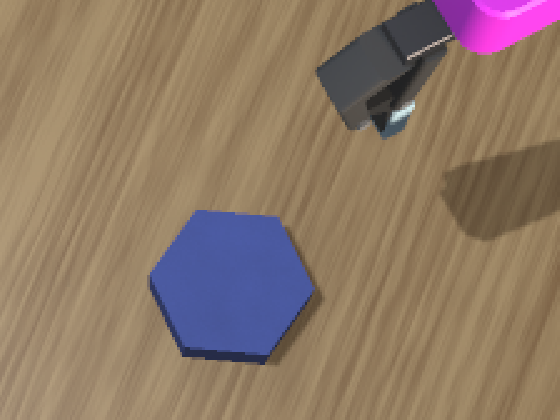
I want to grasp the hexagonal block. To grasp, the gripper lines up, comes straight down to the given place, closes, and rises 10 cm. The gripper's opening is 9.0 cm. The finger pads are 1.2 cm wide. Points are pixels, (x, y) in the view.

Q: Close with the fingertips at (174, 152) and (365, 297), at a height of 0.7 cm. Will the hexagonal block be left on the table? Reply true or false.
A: true
